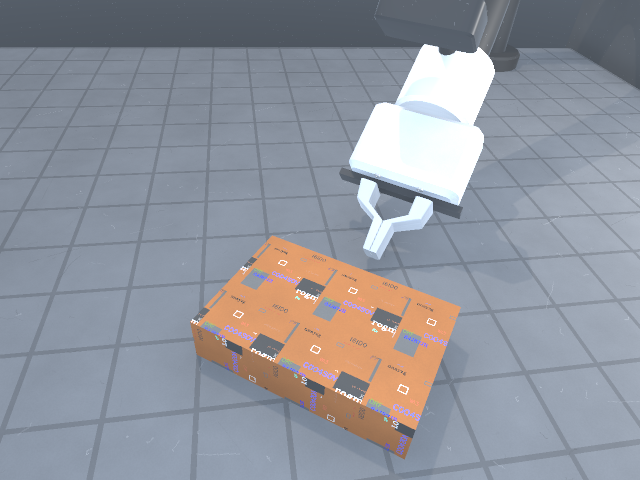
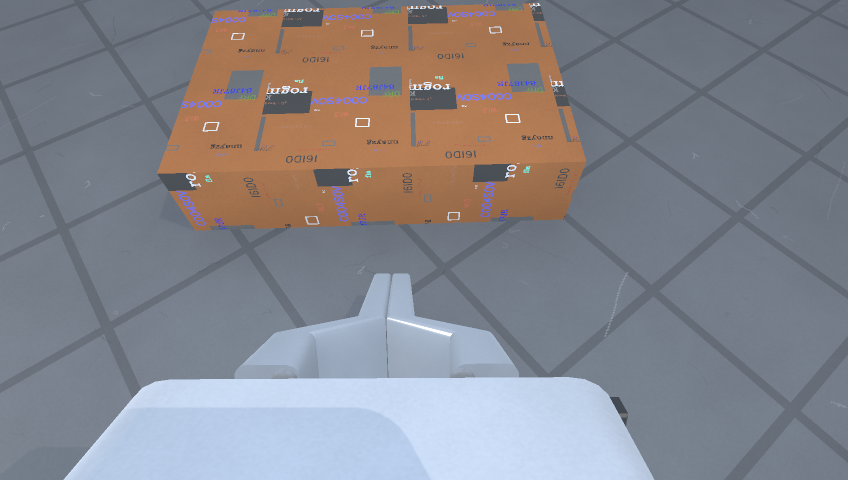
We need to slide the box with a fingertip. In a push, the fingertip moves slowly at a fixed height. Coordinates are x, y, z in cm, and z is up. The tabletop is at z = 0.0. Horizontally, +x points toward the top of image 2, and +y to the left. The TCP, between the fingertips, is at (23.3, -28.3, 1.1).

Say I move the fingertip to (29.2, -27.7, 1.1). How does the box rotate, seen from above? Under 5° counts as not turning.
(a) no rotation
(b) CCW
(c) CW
a
